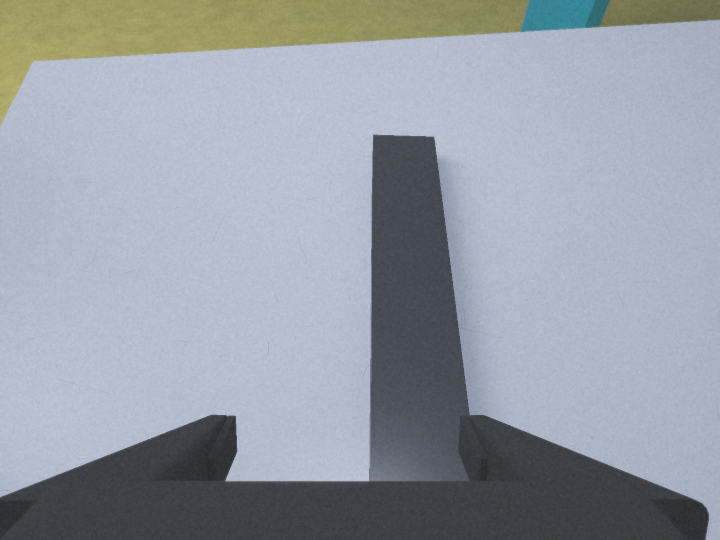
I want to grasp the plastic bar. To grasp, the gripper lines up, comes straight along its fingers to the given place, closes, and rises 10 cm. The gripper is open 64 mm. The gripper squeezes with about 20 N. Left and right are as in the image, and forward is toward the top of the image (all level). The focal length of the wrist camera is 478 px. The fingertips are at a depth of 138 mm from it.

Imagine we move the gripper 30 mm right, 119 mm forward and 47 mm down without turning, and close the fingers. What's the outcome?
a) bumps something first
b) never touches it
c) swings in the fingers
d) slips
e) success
e

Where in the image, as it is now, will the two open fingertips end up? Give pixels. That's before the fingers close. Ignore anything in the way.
[346, 239] and [468, 240]

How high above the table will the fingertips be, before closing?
17 mm

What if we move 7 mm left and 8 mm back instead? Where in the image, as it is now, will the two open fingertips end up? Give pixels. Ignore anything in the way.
[208, 460] and [438, 460]

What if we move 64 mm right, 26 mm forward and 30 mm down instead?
[434, 395] and [604, 396]

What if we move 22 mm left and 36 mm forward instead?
[188, 325] and [380, 326]

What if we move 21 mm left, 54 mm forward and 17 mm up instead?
[189, 251] and [382, 253]

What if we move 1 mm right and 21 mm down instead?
[252, 456] and [451, 456]

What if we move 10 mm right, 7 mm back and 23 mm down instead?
[278, 481] and [480, 481]

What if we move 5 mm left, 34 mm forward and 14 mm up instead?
[229, 308] and [435, 309]

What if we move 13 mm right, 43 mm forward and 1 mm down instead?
[296, 311] and [480, 312]
